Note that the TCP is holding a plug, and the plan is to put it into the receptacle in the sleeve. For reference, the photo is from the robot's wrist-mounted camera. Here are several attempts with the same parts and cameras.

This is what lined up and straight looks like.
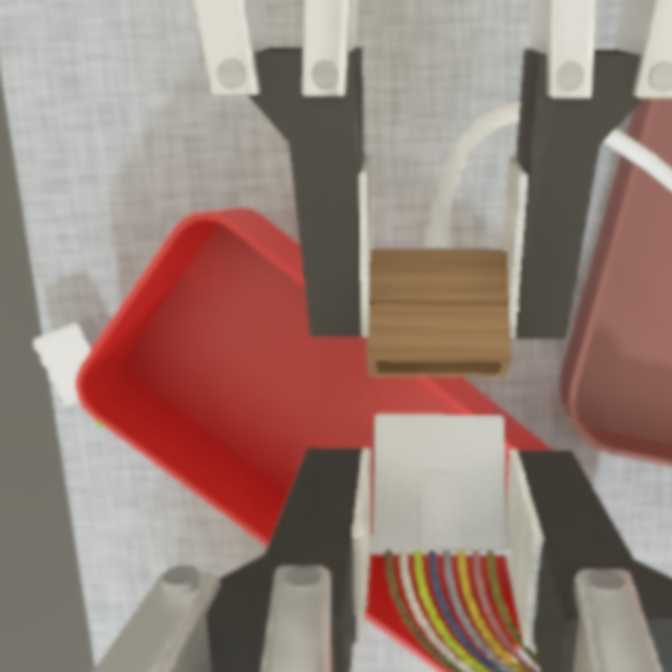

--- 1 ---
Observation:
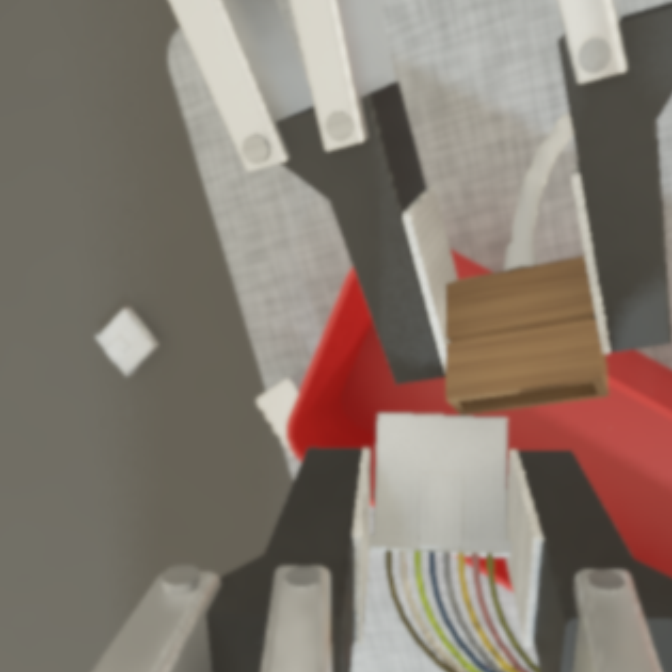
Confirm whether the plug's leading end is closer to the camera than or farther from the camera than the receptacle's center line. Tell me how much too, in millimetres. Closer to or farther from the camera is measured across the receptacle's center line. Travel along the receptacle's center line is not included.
Farther, 7.4 mm
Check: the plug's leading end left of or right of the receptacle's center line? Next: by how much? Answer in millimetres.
Left, 15.0 mm
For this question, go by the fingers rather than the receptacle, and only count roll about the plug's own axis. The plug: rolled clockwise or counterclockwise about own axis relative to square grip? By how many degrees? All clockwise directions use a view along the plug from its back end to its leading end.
0°
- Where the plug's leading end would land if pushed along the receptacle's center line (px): [442, 416]

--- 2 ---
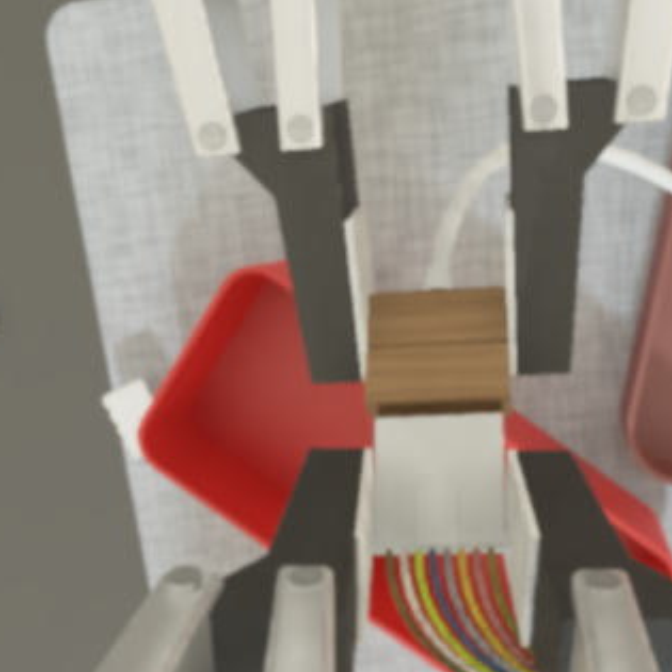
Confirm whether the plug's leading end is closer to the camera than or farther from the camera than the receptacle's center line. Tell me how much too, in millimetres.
Farther, 0.1 mm
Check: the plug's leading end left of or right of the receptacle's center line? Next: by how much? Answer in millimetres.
Right, 0.1 mm
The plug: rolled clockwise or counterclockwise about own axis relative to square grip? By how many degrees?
Counterclockwise, 7°
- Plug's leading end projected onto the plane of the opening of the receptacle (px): [438, 409]

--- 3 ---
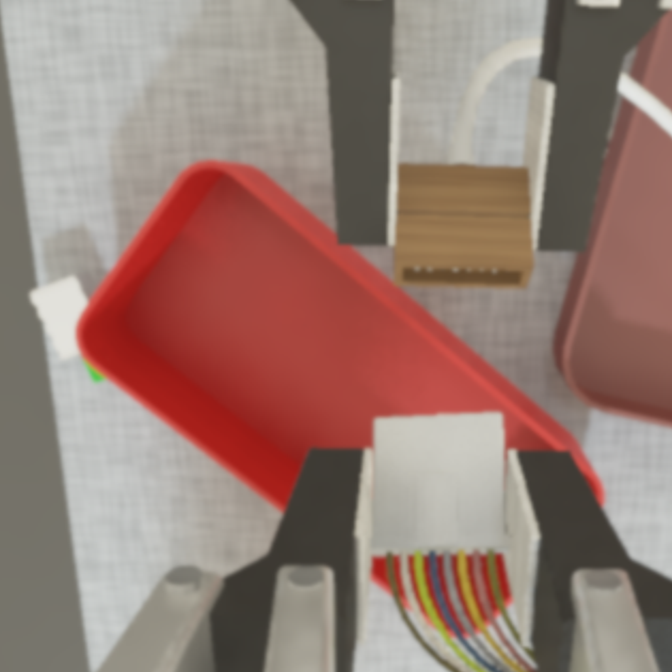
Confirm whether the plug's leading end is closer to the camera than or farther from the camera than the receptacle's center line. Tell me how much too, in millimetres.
Farther, 1.1 mm
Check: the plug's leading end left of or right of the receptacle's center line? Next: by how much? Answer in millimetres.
Left, 4.7 mm
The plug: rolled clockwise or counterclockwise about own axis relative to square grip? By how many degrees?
Counterclockwise, 9°
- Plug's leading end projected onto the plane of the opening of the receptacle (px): [437, 280]

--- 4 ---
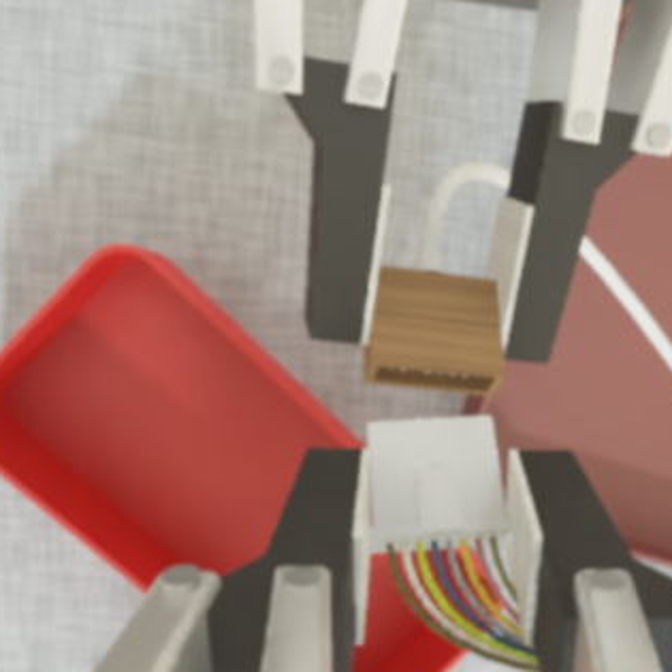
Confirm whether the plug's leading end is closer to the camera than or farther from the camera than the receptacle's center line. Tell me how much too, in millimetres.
Closer, 1.1 mm
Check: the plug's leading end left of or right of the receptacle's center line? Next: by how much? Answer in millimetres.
Left, 1.5 mm
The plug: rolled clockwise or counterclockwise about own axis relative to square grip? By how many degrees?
Counterclockwise, 1°
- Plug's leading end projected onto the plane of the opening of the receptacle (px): [426, 376]

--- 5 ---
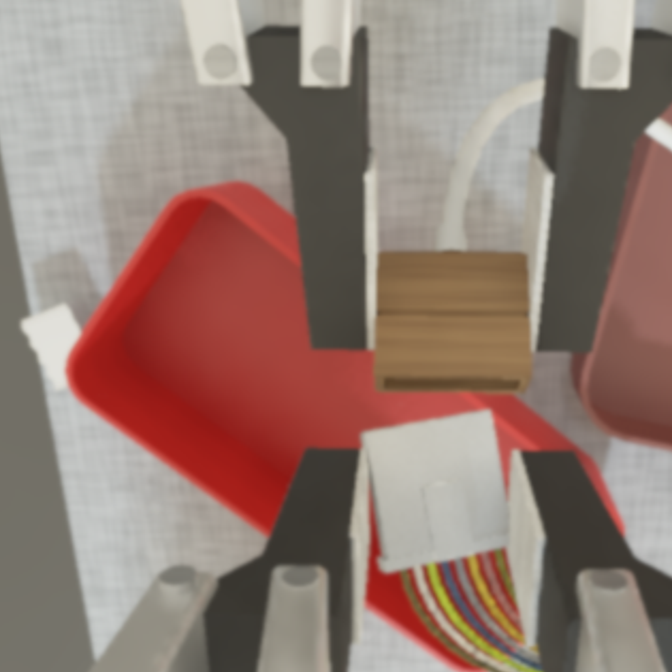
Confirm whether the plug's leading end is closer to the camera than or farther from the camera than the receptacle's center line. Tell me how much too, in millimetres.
Farther, 6.0 mm
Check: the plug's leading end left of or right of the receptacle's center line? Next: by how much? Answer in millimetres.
Left, 4.6 mm
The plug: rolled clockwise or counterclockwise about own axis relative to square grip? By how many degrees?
Clockwise, 12°
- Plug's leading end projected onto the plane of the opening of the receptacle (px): [425, 396]

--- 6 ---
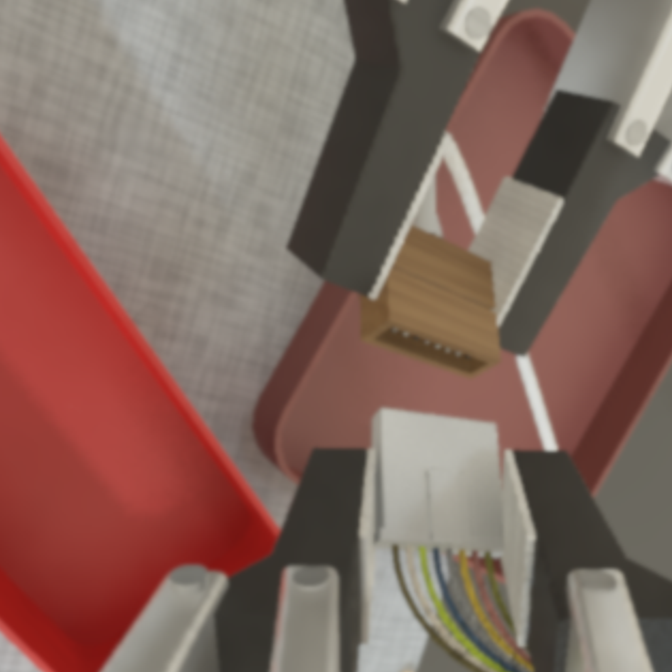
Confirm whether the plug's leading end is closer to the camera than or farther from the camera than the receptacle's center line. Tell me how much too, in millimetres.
Farther, 6.1 mm
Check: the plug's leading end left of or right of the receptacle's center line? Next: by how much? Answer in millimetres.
Left, 0.5 mm
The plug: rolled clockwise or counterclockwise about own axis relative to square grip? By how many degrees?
Clockwise, 22°
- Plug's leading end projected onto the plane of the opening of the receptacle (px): [431, 367]

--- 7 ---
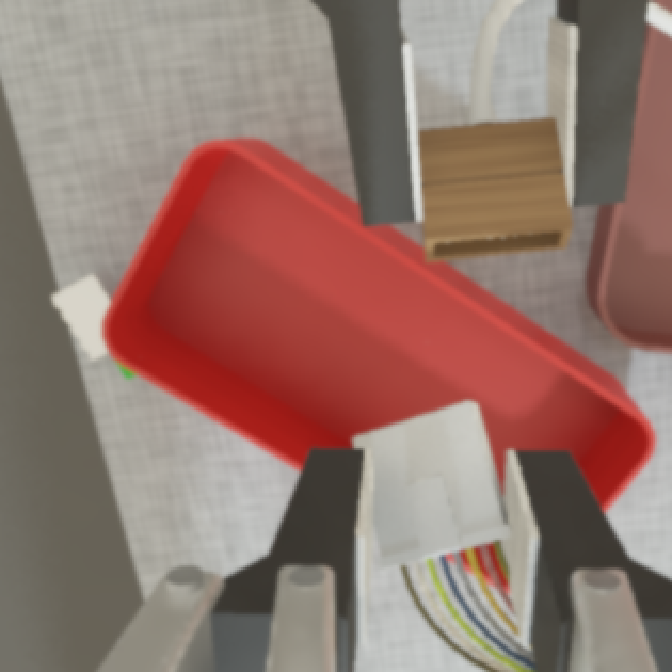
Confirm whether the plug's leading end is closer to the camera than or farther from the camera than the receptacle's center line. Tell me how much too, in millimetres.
Farther, 4.3 mm
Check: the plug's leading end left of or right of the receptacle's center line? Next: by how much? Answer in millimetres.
Left, 18.5 mm
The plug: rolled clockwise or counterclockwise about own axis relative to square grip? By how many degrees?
Counterclockwise, 20°
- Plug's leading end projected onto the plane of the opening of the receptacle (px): [400, 268]
